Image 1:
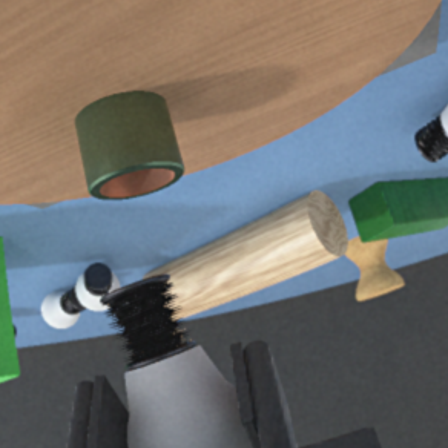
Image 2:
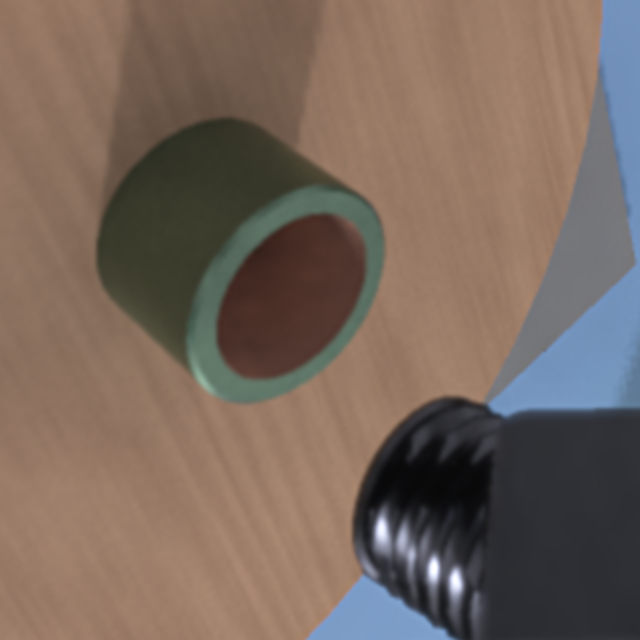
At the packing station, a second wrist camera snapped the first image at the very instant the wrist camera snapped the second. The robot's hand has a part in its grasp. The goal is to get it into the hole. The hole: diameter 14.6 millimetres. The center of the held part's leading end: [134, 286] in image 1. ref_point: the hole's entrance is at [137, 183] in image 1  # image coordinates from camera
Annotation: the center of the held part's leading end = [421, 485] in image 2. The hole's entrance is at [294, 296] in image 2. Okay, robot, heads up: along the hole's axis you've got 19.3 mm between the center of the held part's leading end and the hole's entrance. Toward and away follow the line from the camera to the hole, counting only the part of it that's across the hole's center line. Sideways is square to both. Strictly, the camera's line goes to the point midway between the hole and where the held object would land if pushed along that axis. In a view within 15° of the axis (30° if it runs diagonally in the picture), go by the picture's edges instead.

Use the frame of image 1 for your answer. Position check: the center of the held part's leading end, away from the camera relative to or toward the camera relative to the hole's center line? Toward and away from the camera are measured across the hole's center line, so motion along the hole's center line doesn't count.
toward
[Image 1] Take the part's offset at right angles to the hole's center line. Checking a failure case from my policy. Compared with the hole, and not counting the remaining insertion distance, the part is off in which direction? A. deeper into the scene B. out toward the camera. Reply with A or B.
B
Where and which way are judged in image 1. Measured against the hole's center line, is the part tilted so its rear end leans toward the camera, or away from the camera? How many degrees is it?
1° away
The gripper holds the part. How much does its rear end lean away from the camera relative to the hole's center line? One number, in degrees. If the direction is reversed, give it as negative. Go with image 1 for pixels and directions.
+1
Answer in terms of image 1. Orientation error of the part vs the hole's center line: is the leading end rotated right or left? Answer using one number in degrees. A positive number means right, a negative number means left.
-7
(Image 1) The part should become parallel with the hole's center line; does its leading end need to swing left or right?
right
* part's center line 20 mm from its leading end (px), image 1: [174, 389]
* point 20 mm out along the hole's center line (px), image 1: [162, 284]
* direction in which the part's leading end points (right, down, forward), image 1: [-0.36, -0.87, 0.35]
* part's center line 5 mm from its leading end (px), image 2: [468, 515]
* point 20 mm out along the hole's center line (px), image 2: [453, 422]
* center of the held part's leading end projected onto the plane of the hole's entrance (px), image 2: [272, 356]
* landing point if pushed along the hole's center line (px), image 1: [111, 187]
